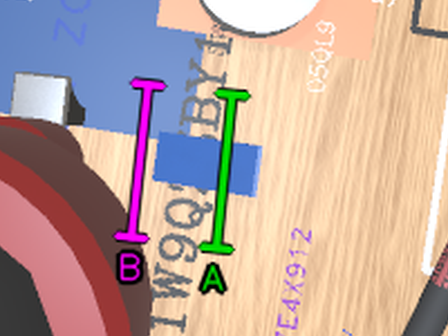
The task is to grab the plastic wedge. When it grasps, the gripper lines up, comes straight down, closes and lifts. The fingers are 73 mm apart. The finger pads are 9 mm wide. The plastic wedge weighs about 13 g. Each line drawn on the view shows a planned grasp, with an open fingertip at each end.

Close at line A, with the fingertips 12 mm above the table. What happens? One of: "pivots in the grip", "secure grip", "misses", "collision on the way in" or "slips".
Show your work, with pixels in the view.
Open fingertips: [216, 248] and [232, 94]
Way in: clear.
The fingers overlap it by 4 mm from their tips.
Width at the pads: 23 mm
Once gripped, the pads press on it head-on.
Weight: about 13 g
Center of mass: [218, 165], 3 mm horizontally from the middle of where it's gripped
The pads can hold that.
Answer: secure grip
